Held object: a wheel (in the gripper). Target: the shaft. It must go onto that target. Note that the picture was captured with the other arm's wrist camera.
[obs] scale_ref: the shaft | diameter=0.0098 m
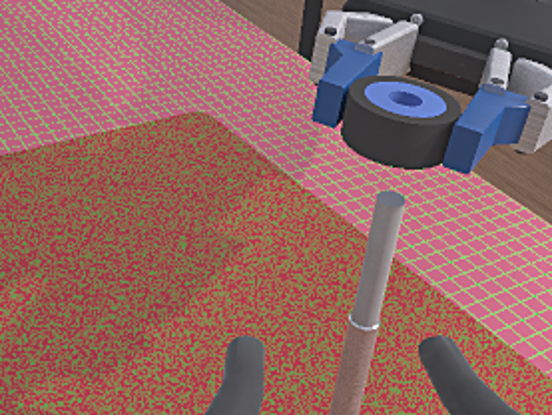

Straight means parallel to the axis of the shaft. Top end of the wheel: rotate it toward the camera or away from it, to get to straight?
Toward
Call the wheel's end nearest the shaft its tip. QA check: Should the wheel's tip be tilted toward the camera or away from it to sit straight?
The tip should be tilted 2° away from the camera.
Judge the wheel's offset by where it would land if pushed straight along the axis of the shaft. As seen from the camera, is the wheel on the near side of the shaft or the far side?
far
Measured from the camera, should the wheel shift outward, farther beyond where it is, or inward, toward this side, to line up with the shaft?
Inward
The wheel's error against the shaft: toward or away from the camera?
Away
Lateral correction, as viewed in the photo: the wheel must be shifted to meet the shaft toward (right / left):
Right
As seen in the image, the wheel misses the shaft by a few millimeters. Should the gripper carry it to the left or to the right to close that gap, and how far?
To the right, 3 mm
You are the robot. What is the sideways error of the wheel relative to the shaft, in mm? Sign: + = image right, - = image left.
-3 mm
